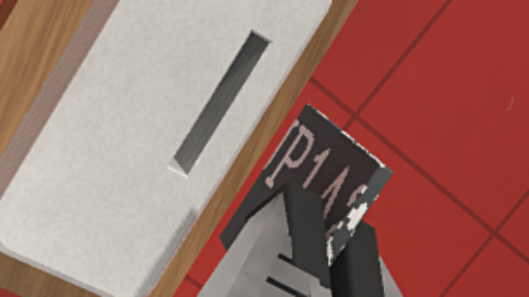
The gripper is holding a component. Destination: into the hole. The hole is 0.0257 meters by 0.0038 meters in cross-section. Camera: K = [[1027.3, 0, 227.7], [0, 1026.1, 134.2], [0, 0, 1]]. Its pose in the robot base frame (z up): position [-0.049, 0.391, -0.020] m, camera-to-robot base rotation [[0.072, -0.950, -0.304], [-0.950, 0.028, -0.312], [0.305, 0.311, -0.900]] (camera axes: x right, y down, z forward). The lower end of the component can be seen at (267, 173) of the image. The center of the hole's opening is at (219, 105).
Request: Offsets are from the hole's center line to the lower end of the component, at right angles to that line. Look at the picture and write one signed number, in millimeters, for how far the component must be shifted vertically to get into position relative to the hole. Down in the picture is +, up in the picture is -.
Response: -5 mm

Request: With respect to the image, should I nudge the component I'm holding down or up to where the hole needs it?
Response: up

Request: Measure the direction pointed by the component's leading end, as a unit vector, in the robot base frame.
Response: [-0.06, -0.11, -0.99]

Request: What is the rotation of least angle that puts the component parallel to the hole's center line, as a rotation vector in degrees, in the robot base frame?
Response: [6, -3, 0]

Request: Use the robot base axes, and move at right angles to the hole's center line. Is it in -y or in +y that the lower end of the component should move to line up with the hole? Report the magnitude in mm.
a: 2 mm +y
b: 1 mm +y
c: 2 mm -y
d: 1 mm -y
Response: a

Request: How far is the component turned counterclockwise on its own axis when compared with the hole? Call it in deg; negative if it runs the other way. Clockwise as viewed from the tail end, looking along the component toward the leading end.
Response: -1

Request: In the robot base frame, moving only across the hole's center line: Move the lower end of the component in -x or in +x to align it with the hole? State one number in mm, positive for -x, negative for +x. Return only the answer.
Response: -5

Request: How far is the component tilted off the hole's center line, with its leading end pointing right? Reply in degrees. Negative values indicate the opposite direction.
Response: +6

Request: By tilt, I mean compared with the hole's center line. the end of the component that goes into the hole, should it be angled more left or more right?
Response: left

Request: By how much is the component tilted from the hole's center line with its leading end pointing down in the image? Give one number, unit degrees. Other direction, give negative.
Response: +4

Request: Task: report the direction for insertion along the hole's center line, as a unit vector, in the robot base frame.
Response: [0.00, 0.00, -1.00]
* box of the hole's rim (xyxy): [169, 32, 270, 176]
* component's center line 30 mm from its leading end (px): (326, 245)
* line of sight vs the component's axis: 22°
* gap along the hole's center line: 18 mm
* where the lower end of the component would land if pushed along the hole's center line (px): (230, 135)
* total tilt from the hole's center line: 7°
